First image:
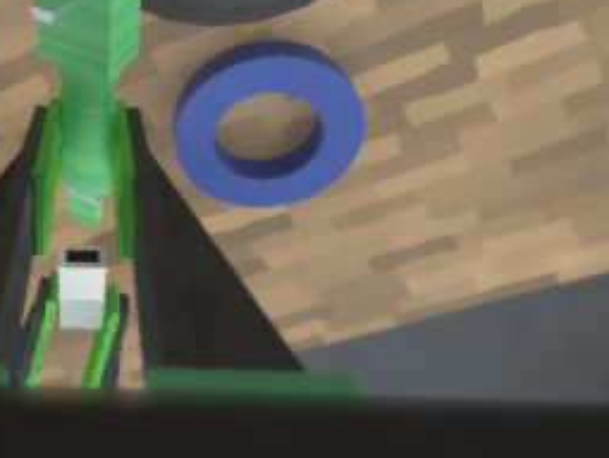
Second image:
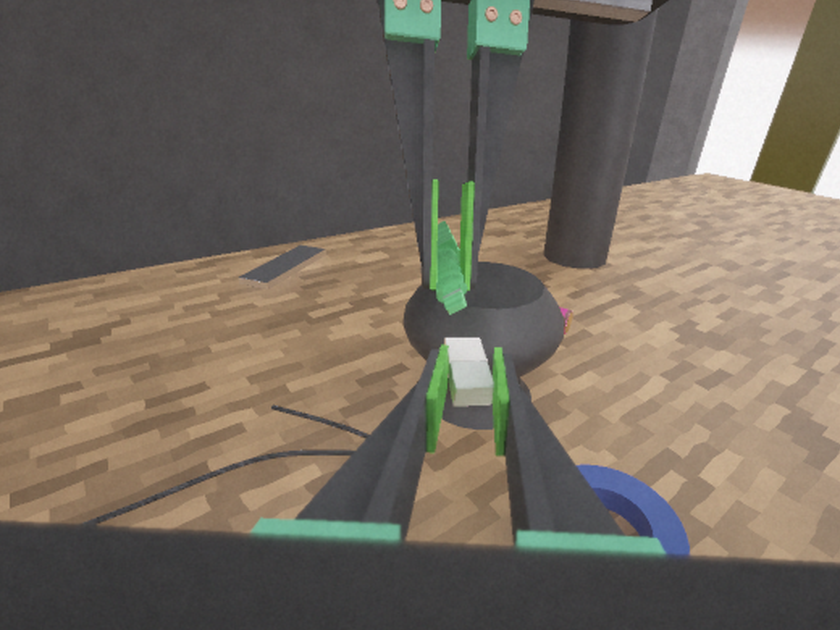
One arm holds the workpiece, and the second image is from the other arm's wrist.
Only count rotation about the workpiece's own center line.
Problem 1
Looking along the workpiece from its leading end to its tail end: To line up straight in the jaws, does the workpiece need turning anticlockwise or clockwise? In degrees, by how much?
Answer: clockwise, 31°
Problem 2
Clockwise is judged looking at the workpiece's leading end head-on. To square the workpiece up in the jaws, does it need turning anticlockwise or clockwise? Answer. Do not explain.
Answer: clockwise
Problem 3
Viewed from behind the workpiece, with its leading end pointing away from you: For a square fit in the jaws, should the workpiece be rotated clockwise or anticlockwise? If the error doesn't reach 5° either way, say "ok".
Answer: anticlockwise
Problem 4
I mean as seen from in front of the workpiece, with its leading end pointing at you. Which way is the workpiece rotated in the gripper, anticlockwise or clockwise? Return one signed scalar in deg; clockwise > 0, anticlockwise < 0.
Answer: -31
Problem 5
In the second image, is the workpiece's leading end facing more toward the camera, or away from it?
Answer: toward
